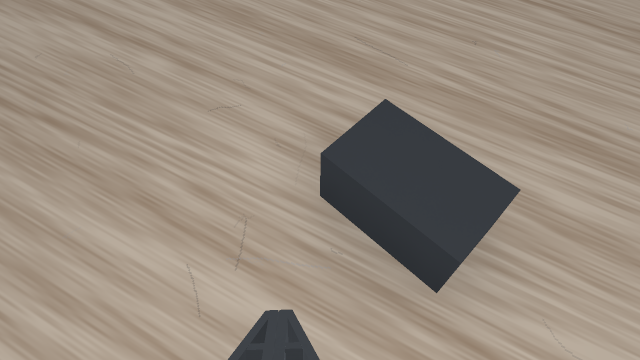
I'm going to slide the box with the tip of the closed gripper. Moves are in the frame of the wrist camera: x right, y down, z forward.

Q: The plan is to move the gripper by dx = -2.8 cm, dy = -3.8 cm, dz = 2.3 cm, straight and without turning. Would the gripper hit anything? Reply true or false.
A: false

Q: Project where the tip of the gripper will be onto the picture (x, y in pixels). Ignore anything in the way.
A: (210, 198)

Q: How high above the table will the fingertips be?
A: 2.1 cm

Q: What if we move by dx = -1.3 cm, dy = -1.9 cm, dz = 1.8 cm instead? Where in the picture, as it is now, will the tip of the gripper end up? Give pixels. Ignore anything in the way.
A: (247, 252)

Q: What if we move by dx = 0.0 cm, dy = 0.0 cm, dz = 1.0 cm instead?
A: (282, 313)

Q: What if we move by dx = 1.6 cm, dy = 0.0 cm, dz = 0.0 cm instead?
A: (329, 322)

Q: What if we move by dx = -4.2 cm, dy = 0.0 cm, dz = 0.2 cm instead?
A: (147, 320)

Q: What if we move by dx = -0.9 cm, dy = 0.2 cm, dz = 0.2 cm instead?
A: (249, 326)

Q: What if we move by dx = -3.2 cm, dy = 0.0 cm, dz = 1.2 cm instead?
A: (187, 310)
